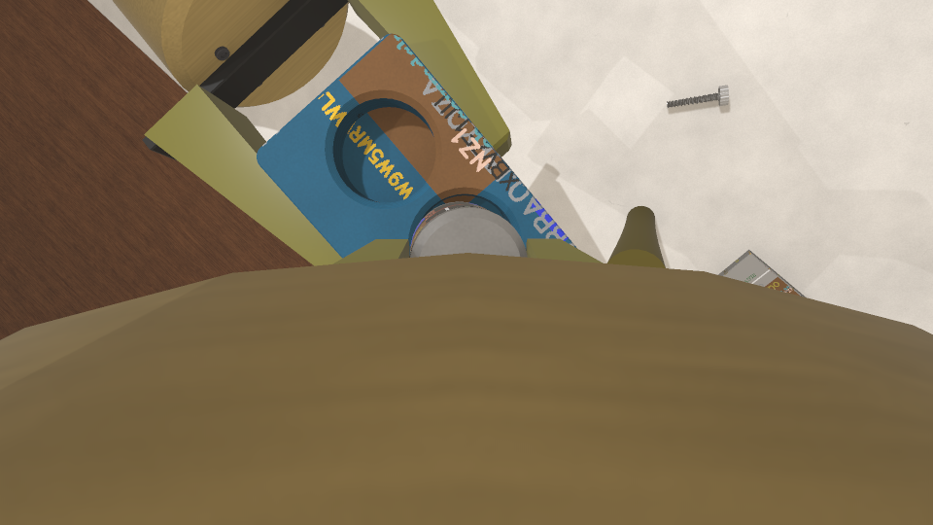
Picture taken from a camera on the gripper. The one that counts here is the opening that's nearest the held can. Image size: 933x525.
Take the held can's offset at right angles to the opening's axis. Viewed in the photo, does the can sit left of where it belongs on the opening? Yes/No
Yes

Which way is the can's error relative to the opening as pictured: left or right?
Left

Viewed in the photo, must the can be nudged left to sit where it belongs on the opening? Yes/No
No

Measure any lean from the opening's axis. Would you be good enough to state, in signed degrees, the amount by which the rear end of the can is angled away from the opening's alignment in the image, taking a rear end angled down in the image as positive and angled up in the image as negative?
+4°

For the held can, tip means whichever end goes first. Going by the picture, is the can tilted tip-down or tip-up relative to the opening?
tip-up

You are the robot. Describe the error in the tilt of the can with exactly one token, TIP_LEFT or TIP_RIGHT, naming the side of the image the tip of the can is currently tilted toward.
TIP_LEFT

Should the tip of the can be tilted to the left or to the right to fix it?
The tip should be tilted to the right.

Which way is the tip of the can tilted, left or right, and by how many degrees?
Left, 5 degrees
